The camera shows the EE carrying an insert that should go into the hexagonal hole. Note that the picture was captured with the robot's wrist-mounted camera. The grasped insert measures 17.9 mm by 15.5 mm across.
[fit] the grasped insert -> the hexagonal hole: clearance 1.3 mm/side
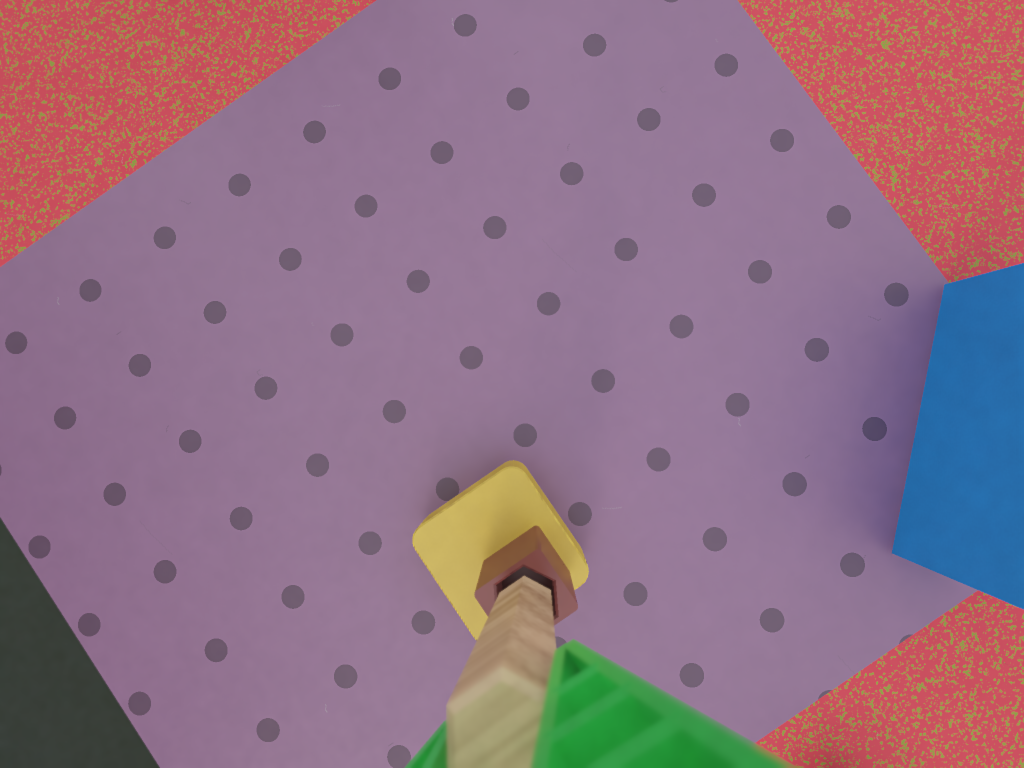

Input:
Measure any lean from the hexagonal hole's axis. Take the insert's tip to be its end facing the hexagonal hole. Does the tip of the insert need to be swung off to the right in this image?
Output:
No.
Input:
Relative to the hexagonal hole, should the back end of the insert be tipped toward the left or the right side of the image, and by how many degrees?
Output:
Toward the right side, 2 degrees
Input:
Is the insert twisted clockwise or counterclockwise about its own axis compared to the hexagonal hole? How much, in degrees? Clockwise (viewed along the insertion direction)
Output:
Clockwise, 1°
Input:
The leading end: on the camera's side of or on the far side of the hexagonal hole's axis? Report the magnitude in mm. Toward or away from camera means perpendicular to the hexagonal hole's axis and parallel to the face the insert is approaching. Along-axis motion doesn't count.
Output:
0.0 mm
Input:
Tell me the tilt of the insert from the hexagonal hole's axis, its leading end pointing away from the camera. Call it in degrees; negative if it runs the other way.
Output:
+12
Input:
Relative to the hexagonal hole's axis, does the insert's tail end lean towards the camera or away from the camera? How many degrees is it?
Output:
Towards, 12°
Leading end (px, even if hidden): (526,606)
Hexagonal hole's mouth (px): (526,600)
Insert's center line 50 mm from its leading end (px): (518,655)
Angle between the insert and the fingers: 12°
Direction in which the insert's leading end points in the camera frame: [0.06, 0.23, 0.97]
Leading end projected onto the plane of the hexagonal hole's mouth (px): (526,600)
